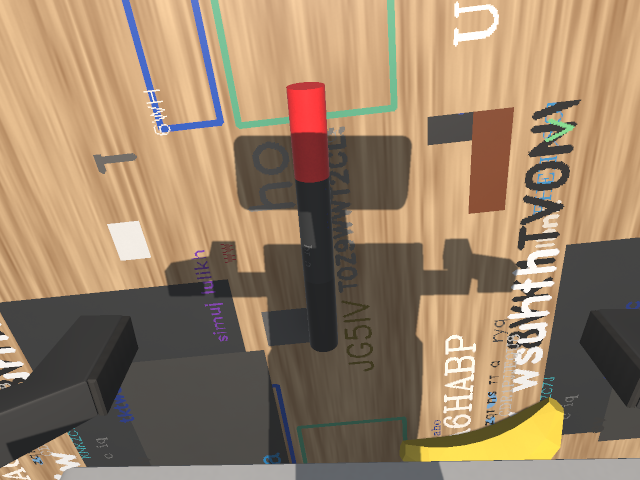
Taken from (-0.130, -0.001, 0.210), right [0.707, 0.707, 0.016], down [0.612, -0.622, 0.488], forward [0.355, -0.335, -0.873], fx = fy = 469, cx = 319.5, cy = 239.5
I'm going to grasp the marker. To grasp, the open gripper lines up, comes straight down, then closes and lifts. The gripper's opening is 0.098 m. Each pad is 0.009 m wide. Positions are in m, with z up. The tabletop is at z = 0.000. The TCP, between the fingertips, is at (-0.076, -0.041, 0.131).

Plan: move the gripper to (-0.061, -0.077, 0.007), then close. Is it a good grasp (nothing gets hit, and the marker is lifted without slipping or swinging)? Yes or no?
Yes

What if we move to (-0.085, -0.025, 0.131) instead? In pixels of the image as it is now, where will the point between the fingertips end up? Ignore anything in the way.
(391, 258)

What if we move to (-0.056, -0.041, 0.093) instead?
(393, 282)

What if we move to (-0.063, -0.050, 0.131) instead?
(368, 379)

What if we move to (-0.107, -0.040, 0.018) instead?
(285, 103)
